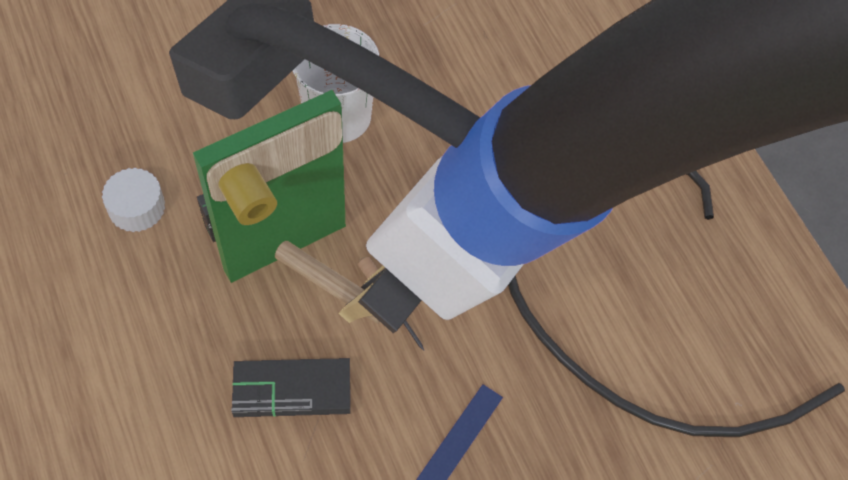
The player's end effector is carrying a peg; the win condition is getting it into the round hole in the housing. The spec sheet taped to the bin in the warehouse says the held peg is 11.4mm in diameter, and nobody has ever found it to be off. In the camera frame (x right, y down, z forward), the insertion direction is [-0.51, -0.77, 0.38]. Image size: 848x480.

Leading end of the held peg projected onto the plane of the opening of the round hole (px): (257, 208)
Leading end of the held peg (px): (282, 249)
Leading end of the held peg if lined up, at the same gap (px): (282, 252)
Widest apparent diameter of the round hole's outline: 23 px
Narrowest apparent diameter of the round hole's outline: 11 px
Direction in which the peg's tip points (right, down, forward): [-0.81, -0.49, 0.32]
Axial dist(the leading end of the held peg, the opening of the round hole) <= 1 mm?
No
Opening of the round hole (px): (257, 211)
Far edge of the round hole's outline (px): (260, 215)
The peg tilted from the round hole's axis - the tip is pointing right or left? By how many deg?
24° left
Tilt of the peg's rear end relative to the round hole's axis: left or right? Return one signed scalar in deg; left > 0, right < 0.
-24
